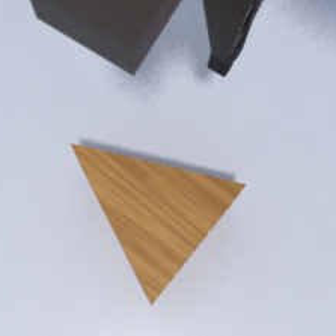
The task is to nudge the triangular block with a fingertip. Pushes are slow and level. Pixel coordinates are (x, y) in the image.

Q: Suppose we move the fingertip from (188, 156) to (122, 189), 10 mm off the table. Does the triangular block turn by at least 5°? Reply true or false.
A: true
